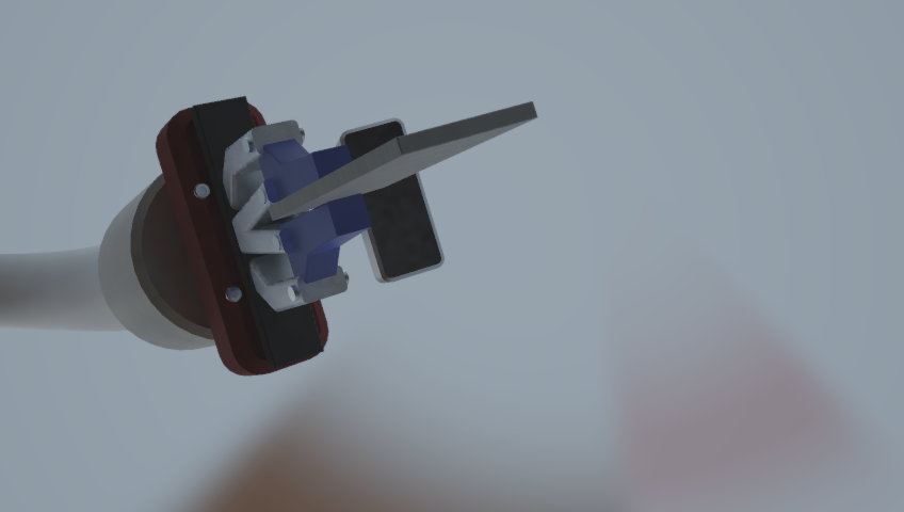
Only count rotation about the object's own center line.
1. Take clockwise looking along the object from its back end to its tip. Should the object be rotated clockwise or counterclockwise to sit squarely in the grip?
Counterclockwise

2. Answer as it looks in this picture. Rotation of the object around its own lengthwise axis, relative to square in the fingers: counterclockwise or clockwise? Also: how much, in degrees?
Counterclockwise, 1.8°

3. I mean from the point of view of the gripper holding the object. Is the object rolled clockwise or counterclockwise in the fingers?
Clockwise
